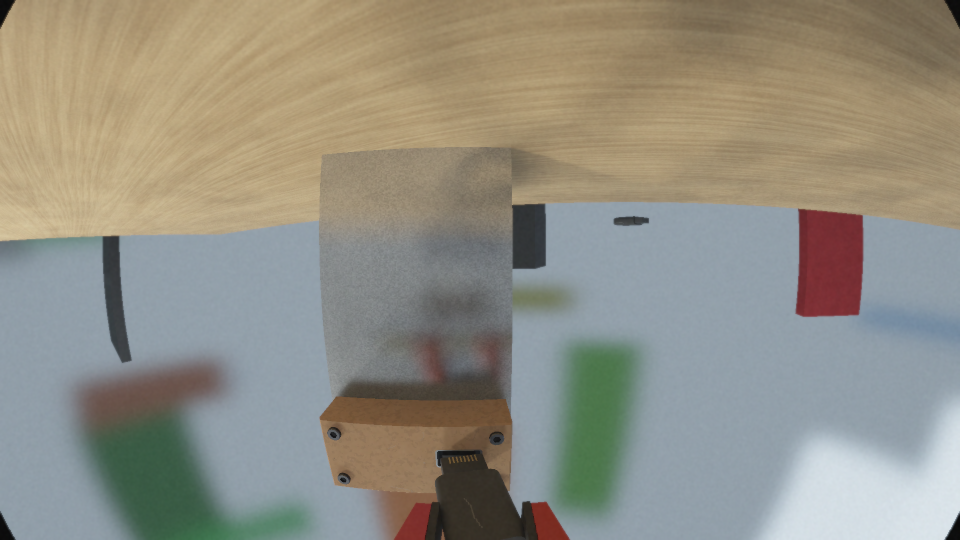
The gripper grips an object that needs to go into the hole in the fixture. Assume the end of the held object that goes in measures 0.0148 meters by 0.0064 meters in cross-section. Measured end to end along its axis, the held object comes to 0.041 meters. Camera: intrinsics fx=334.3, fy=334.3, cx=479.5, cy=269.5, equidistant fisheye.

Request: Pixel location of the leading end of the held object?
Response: [461, 462]

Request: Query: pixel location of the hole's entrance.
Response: [459, 458]

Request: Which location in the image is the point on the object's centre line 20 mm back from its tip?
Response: [473, 499]

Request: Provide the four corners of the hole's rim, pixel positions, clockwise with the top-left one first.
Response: [436, 451], [480, 450], [481, 465], [437, 466]

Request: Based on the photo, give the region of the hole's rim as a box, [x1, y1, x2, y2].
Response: [436, 450, 481, 466]

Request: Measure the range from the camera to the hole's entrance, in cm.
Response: 12.4 cm

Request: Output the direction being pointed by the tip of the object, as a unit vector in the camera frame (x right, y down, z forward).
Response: [-0.21, -0.08, 0.97]

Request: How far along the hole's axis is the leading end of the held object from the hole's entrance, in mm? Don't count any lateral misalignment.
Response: 1.3 mm

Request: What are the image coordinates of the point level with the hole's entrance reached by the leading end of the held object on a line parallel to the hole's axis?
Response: [461, 460]

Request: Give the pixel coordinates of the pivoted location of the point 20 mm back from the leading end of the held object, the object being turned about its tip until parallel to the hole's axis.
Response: [462, 499]

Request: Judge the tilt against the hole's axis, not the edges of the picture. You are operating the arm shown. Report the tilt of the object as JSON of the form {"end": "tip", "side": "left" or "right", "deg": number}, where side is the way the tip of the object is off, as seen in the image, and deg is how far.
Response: {"end": "tip", "side": "left", "deg": 9}

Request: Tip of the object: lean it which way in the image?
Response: Right

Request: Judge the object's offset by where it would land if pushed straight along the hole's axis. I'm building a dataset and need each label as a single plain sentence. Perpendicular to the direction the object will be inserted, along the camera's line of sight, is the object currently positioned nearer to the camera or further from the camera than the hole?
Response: It is positioned further from the camera.

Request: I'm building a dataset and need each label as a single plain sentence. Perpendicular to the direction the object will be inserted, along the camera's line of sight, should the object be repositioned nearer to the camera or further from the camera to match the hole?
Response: It should be repositioned nearer to the camera.

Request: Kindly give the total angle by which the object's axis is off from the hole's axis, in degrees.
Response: 9
